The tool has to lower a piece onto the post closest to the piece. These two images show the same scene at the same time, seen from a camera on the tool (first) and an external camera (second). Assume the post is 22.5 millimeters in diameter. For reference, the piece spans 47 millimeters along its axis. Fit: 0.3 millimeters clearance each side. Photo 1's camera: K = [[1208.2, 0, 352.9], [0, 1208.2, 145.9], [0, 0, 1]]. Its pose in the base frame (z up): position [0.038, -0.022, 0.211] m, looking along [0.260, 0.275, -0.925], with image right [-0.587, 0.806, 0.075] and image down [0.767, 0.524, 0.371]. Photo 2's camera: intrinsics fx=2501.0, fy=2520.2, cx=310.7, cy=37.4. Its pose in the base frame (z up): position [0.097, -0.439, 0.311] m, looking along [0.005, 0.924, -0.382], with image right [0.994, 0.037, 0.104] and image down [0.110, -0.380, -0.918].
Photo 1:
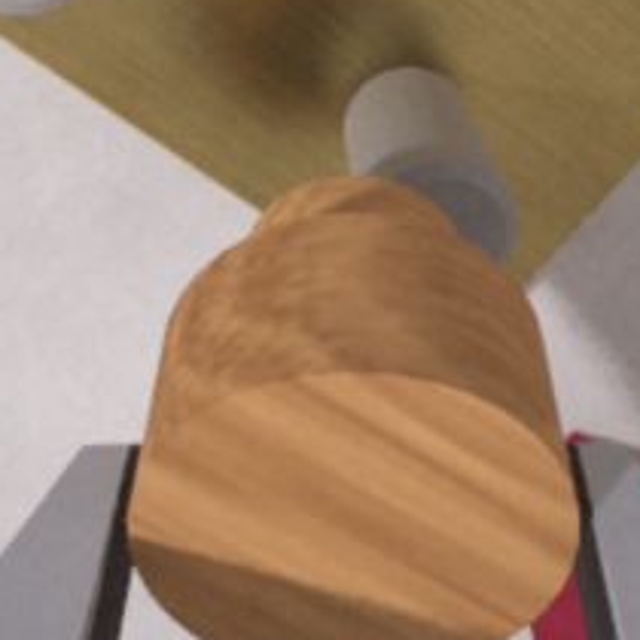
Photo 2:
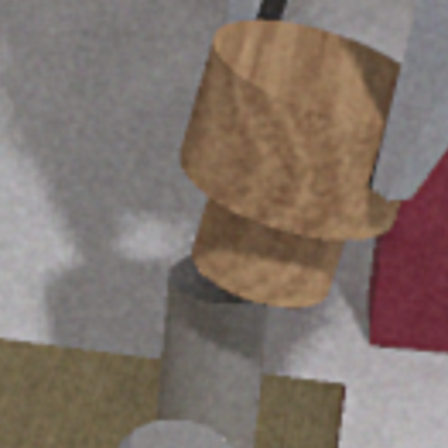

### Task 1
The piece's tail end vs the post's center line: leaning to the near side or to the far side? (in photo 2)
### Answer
Far side

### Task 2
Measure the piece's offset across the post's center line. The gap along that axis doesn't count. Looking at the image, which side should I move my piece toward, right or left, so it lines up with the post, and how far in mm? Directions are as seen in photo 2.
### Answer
Left, 8.4 mm

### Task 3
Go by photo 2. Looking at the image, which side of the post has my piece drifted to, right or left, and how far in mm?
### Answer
Right, 8.4 mm

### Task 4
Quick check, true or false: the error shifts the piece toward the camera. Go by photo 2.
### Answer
True

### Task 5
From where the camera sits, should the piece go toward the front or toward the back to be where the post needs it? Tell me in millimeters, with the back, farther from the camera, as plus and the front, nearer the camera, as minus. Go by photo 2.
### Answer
+10.5 mm

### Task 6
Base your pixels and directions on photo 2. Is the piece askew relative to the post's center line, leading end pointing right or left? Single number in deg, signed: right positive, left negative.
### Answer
-10

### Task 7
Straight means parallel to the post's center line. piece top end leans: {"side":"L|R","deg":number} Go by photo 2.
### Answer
{"side":"R","deg":10}
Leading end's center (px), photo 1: [353, 266]
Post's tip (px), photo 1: [443, 238]
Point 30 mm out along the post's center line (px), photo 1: [478, 348]
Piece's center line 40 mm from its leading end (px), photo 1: [353, 488]
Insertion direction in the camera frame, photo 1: [-0.07, -0.37, 0.93]
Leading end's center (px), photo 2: [260, 271]
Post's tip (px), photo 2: [221, 269]
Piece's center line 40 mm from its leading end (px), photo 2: [313, 102]
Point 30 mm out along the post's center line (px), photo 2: [233, 144]
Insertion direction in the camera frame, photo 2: [-0.10, 0.92, 0.38]
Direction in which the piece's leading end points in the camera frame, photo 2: [-0.28, 0.90, 0.34]
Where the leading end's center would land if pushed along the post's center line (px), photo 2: [257, 297]
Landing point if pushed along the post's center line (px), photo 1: [350, 246]

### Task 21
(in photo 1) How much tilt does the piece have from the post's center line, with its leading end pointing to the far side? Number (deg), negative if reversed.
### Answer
-9

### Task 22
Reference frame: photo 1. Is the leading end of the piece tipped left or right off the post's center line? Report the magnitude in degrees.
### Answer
Right, 6°

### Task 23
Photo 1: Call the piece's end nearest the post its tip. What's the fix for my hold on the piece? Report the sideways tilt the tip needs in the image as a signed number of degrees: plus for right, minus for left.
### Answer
-6°
